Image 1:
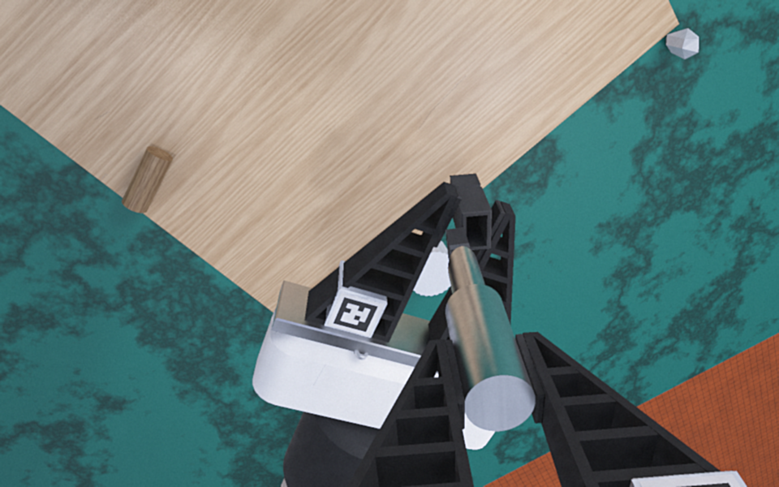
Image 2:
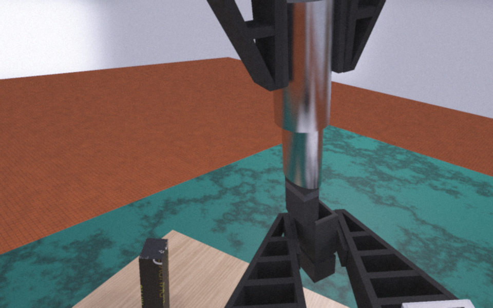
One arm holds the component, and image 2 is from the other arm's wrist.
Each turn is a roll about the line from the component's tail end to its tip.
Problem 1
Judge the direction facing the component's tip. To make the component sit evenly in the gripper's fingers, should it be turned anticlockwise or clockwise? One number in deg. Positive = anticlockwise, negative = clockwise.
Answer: 3
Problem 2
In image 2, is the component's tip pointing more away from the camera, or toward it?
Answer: Away
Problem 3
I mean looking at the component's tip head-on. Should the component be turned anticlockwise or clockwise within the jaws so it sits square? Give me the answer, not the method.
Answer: Anticlockwise
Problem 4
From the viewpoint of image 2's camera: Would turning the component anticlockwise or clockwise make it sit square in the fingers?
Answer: Clockwise
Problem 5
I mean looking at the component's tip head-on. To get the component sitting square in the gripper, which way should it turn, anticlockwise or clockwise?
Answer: Anticlockwise
